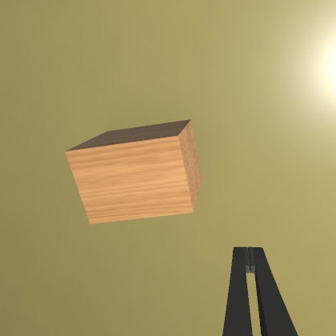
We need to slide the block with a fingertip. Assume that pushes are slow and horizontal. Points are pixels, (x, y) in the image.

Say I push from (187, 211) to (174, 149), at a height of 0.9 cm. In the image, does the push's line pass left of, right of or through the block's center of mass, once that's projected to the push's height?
Right of it

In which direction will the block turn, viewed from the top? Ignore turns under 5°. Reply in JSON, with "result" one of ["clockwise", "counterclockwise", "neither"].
{"result": "counterclockwise"}
